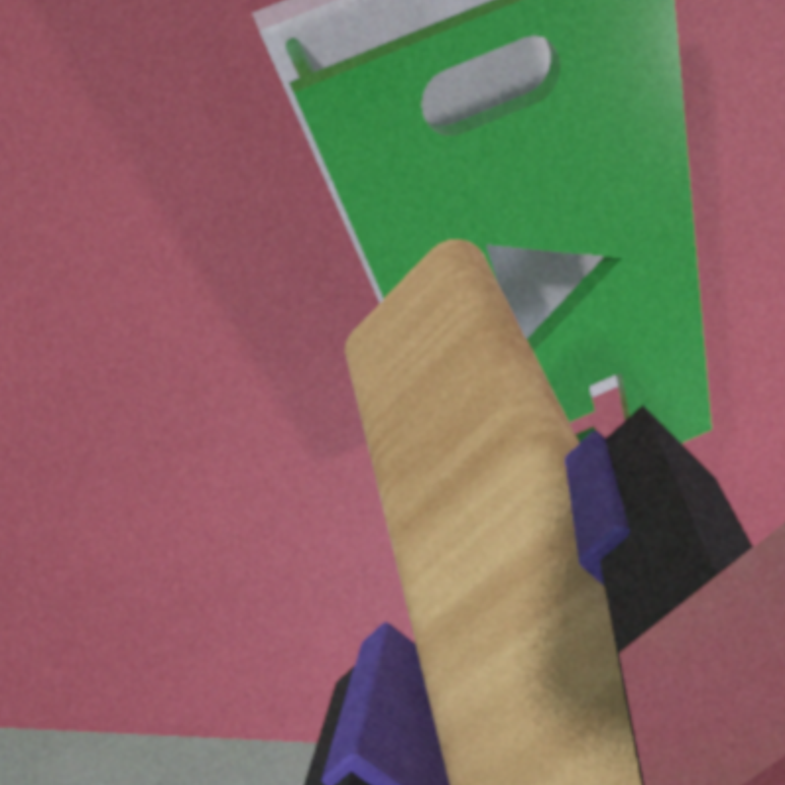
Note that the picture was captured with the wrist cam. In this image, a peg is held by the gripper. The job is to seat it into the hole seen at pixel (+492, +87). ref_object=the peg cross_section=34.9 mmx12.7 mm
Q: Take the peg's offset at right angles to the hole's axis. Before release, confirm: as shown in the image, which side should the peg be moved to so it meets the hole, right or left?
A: Right
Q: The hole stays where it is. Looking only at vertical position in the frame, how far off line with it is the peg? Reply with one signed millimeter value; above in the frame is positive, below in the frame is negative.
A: -10.6 mm
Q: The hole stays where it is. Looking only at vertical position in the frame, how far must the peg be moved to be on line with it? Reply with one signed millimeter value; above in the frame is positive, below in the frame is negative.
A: +10.6 mm
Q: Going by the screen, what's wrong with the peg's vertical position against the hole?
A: It's low
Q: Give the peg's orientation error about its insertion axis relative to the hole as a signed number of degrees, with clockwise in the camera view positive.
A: -27°
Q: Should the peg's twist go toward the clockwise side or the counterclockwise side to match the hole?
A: clockwise
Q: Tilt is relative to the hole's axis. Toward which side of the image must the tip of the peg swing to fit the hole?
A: Left
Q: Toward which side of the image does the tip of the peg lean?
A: Right
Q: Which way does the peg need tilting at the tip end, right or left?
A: Left
